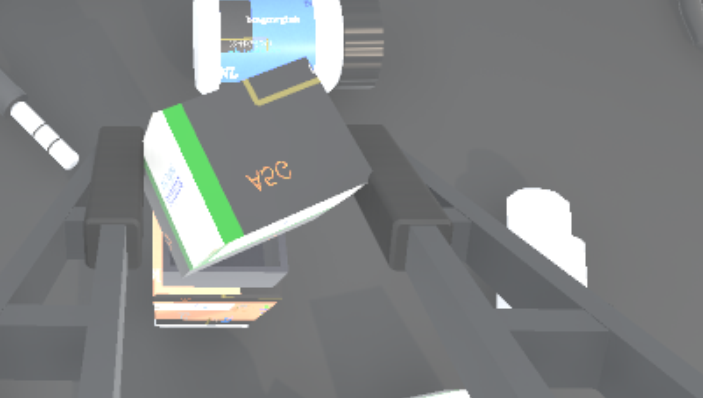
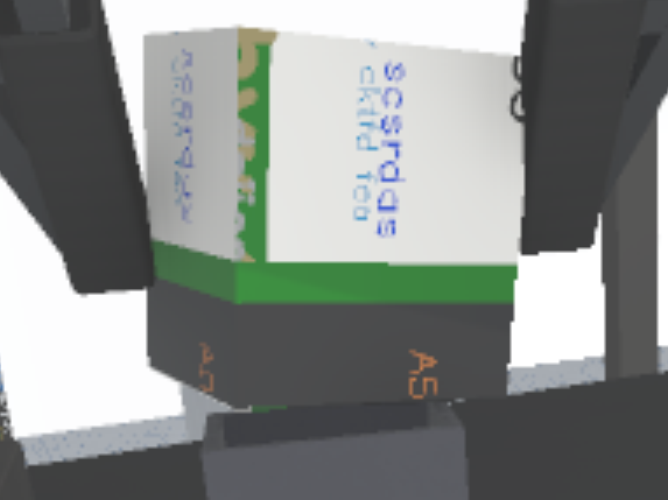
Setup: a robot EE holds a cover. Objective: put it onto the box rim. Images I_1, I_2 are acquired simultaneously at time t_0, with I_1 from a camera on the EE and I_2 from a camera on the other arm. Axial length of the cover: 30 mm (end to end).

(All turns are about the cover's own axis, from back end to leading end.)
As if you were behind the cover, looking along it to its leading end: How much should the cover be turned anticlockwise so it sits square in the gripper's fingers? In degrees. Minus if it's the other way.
-24
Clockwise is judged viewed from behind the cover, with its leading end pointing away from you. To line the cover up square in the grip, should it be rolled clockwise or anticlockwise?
clockwise
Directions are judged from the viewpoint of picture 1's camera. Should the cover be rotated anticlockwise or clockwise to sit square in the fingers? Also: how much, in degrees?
clockwise, 24°
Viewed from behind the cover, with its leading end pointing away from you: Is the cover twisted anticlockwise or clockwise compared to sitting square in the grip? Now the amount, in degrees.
anticlockwise, 24°
